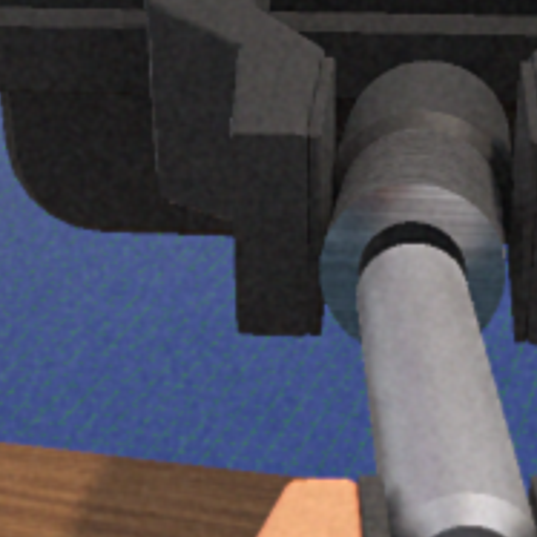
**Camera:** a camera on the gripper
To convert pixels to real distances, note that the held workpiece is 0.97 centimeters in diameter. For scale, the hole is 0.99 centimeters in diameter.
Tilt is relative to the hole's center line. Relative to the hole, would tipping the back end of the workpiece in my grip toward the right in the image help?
No

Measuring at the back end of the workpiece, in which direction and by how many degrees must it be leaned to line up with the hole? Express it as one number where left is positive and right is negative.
+7°

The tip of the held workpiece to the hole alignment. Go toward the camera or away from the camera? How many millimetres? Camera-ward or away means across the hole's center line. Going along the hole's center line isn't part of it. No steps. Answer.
0 mm

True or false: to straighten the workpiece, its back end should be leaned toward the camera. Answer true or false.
true

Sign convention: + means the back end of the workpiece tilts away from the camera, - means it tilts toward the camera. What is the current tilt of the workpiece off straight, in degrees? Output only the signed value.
+4
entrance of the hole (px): (412, 273)
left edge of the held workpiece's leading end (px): (372, 285)
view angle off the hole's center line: 19°
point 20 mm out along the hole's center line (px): (402, 356)
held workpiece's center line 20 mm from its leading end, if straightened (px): (400, 376)
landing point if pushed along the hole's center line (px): (412, 273)
